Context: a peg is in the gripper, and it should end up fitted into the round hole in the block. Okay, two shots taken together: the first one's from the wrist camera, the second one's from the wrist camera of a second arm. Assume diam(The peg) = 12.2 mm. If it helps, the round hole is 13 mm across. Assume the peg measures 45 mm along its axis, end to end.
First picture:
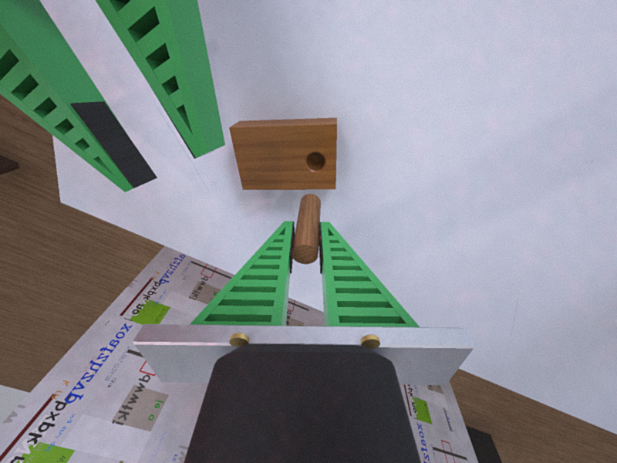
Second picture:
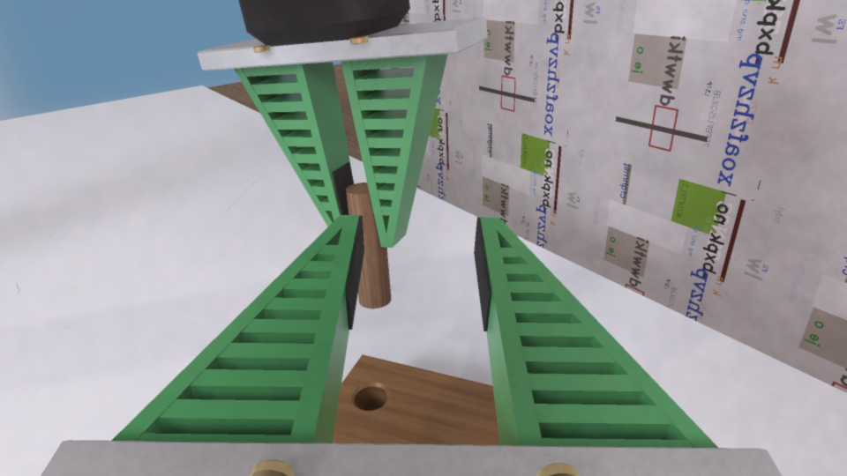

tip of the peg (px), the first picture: (310, 202)
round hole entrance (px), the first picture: (315, 162)
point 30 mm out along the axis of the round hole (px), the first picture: (312, 179)
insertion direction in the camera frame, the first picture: [0.09, -0.58, 0.81]
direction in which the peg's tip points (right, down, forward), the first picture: [0.07, -0.62, 0.78]
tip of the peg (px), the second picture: (375, 299)
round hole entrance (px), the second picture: (370, 396)
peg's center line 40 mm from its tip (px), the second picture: (365, 200)
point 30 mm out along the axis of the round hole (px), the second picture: (363, 336)
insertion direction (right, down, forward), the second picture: [0.05, 0.88, 0.48]
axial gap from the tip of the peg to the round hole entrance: 39.2 mm
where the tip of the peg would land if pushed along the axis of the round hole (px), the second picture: (383, 377)
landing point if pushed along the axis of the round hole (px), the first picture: (315, 176)

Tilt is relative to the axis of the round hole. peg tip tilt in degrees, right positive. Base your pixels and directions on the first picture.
-2

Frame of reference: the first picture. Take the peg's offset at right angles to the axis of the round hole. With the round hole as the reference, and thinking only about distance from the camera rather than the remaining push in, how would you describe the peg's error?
Further from the camera than the target

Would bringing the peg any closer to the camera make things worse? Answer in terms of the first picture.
No

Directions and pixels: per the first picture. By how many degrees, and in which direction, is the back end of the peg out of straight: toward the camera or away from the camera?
3°, away from the camera

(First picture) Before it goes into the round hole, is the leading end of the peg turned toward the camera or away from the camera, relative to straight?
toward
